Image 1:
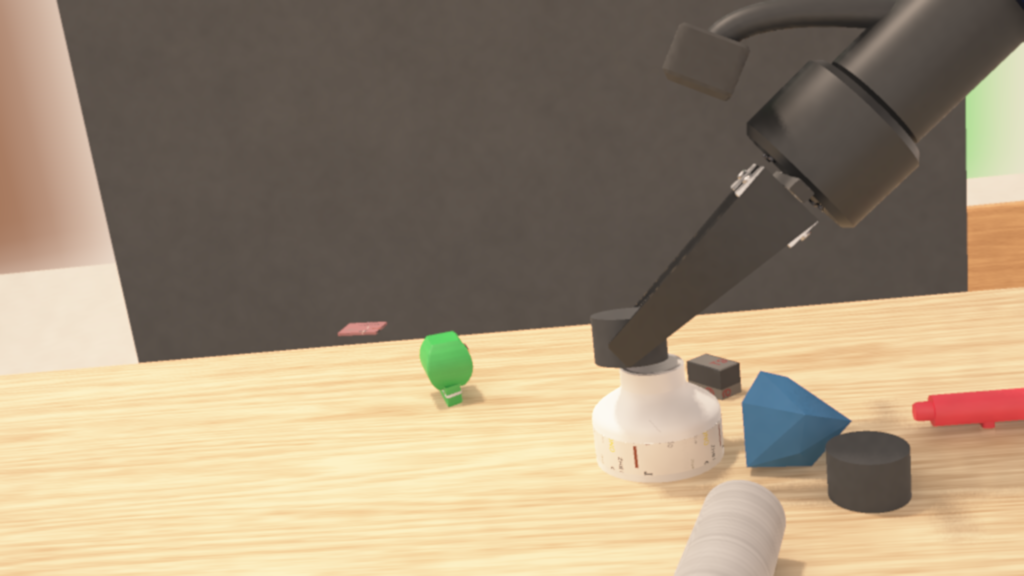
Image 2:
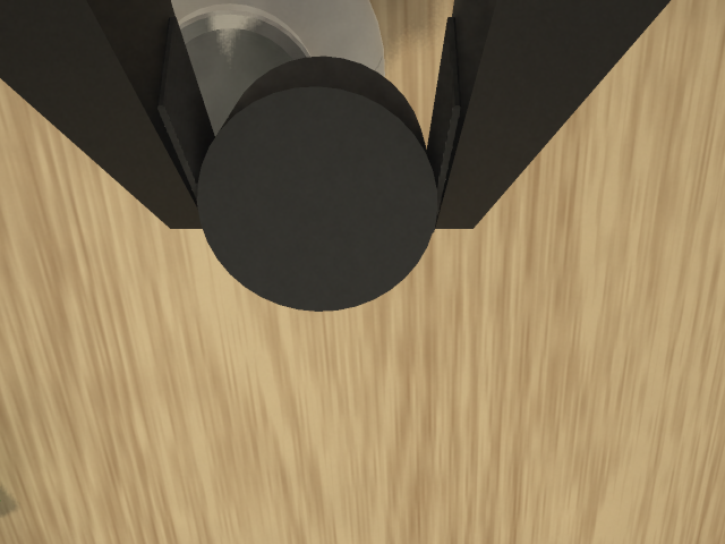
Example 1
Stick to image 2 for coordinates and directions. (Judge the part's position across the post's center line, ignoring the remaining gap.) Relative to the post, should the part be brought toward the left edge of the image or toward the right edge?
It should be brought toward the left edge.

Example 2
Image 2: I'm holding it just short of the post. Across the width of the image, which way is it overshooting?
To the right.

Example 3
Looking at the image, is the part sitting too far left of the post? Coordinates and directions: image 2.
No

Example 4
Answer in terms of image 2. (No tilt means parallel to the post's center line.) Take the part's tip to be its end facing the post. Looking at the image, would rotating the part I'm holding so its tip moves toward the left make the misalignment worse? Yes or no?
No

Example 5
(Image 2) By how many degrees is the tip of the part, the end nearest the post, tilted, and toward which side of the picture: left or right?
9° to the right

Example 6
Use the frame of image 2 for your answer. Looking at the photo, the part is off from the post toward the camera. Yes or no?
No
